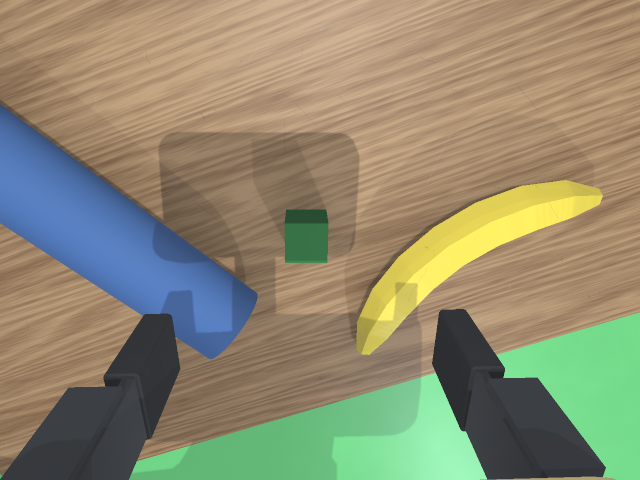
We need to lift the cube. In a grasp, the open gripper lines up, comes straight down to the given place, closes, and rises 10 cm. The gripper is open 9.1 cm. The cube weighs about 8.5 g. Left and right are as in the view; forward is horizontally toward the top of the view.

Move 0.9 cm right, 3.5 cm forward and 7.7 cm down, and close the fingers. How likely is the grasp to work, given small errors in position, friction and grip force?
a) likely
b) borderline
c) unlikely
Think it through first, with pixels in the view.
Open fingertips: (231, 187) and (415, 186)
Their height above the table: 0.8 cm
Way in: clear.
Between the pads: nothing. They close 0.4 cm to the side of it.
Answer: c

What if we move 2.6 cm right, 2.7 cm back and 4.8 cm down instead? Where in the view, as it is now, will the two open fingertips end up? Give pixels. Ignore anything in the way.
(266, 326) and (451, 323)

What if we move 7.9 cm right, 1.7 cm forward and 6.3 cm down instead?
(374, 228) and (559, 226)
